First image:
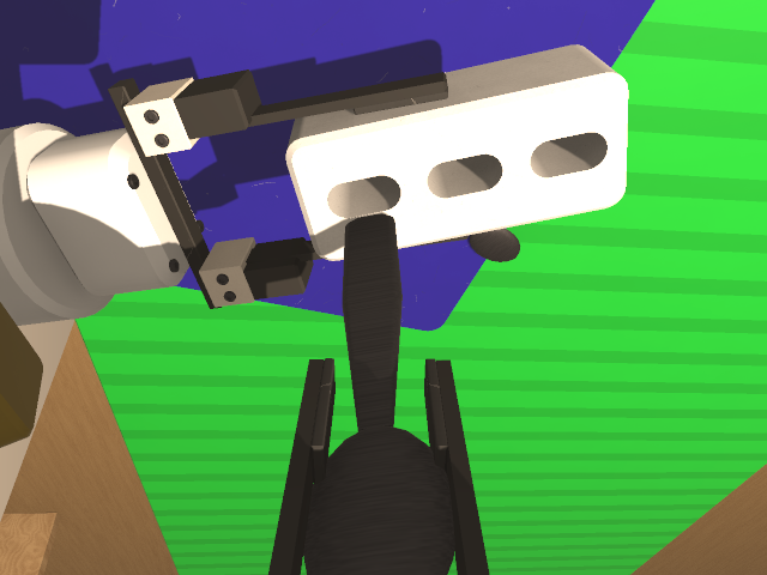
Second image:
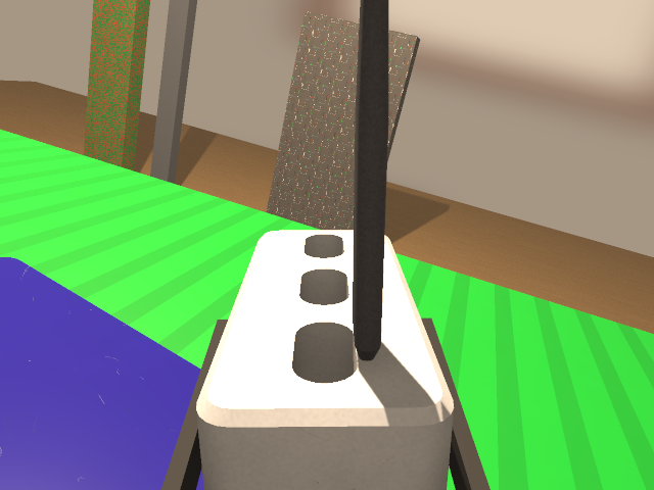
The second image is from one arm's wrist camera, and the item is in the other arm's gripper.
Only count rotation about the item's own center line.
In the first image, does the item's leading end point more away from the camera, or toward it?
Away

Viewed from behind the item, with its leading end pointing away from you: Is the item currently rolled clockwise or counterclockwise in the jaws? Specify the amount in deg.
11 deg counterclockwise

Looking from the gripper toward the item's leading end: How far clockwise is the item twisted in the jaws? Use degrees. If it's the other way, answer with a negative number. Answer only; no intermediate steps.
-11

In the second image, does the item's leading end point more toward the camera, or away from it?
Away

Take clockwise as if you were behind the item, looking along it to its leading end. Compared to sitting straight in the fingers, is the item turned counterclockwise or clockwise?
Counterclockwise

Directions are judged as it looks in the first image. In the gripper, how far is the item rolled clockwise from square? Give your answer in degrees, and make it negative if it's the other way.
-11
